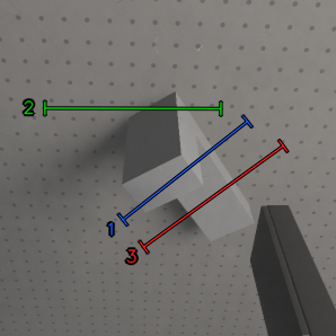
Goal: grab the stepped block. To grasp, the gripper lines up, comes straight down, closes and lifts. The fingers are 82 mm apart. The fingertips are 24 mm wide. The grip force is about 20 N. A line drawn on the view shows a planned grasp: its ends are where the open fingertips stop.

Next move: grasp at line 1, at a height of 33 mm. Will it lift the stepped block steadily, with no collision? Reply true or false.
true
